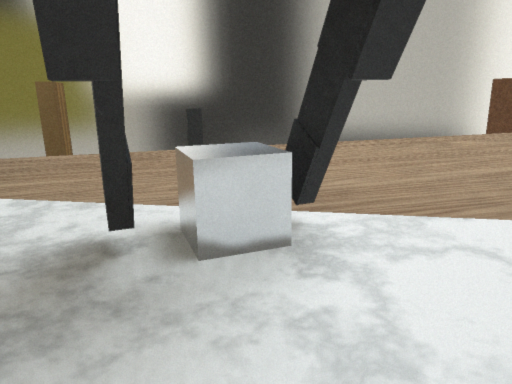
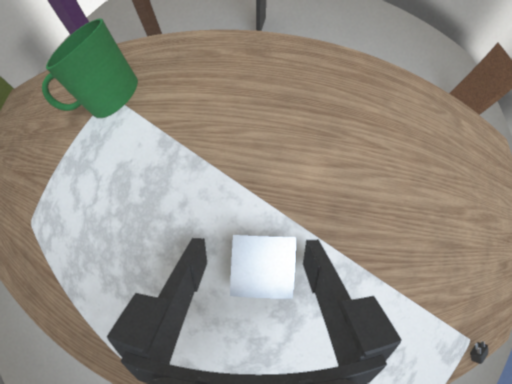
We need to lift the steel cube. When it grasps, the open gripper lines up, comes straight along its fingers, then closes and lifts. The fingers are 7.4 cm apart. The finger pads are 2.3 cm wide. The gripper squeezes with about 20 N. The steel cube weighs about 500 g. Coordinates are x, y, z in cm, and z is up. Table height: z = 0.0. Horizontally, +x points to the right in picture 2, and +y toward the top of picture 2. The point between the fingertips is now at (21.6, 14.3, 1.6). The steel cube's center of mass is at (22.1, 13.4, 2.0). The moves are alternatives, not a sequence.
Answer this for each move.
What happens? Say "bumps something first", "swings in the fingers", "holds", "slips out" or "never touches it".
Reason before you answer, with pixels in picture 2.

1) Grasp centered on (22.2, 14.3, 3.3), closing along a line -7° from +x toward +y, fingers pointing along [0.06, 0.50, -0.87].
Open fingertips: (208, 246) and (316, 259)
Their height above the table: 3.3 cm
Way in: clear.
The fingers overlap it by 1.5 cm from their tips.
Width at the pads: 4.1 cm
Once gripped, the pads press on it head-on.
Weight: about 500 g
Center of mass: (262, 264)
The pads can hold that.
Answer: holds

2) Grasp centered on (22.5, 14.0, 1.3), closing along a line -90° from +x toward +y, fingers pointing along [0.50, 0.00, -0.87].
Open fingertips: (266, 209) and (267, 302)
Their height above the table: 1.3 cm
Way in: clear.
The fingers overlap it by 3.6 cm from their tips.
Width at the pads: 3.9 cm
Once gripped, the pads press on it head-on.
Weight: about 500 g
Center of mass: (262, 264)
The pads can hold that.
Answer: holds

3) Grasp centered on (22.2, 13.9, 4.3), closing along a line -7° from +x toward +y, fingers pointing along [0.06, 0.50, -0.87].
Open fingertips: (205, 252) and (321, 265)
Their height above the table: 4.3 cm
Way in: clear.
The fingers overlap it by 0.3 cm from their tips.
Width at the pads: 3.9 cm
Once gripped, the pads press on it about 5° from head-on.
Weight: about 500 g
Center of mass: (262, 264)
The pads can hold that.
Answer: holds
